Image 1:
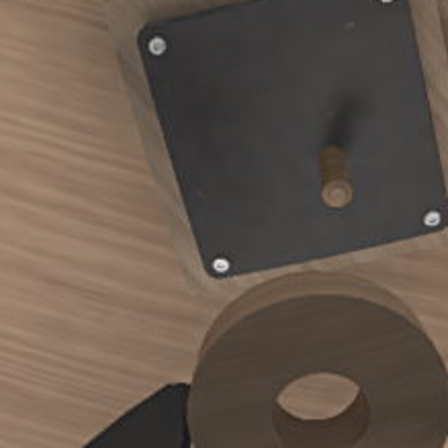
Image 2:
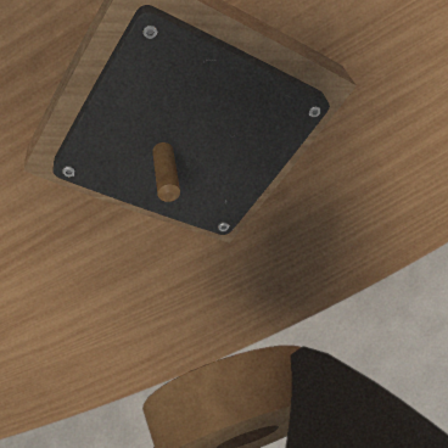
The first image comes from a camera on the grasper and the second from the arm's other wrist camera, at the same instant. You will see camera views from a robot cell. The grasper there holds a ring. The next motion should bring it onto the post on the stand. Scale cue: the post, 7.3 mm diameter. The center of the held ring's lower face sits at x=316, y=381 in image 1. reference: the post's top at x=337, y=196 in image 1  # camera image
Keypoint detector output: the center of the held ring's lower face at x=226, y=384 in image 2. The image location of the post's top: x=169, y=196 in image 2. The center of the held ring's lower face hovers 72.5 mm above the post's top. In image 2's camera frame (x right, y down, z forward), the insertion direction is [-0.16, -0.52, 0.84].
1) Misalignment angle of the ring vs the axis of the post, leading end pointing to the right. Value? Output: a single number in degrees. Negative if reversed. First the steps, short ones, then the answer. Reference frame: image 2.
Leading end at x=226, y=384
10 mm back along its center line: x=242, y=424
If it were straight, that would be at x=235, y=423
The difference has a component of 7.2 px to the right
At about 4.68 px/mm, that's 7.2 / 4.68 = 1.5 mm
Its tail end leans asin(1.5 / 10) = 9° that way, so its leading end points to the left
Answer: -9

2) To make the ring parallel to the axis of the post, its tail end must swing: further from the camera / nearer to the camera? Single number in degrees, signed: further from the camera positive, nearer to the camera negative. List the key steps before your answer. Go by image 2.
If it were straight, the ring would be seen about 62° from end-on
It's seen about 74° from end-on
Its tail end leans 74 - 62 = 12° further from the camera, so its leading end points nearer to the camera
Answer: -12

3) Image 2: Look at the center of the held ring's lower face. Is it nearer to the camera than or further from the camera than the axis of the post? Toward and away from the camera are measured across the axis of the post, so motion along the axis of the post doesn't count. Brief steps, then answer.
Image 2: leading end at x=226, y=384, post at x=169, y=196
Image 1: leading end at x=316, y=381, post at x=337, y=196
Let g be the gap along the axis, d the offset away from image 2's camera, and s the offset to the right in image 2
s ≈ 6.2 mm
In image 2 it looks 44.1 mm out along the axis: 0.67 g + 0.74 d - 0.02 s = 44.1
In image 1 it looks 29.9 mm out along the axis: 0.43 g - 0.59 d - 0.69 s = 29.9
Solving: g = 72.0 mm, d = -5.4 mm
Answer: nearer
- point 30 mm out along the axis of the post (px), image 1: x=347, y=255
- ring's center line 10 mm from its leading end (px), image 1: x=320, y=406
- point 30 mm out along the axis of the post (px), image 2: x=180, y=267
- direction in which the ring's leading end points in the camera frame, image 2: [-0.32, -0.65, 0.68]
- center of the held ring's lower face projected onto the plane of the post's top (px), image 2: x=186, y=180
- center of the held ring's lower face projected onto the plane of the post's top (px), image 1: x=303, y=197
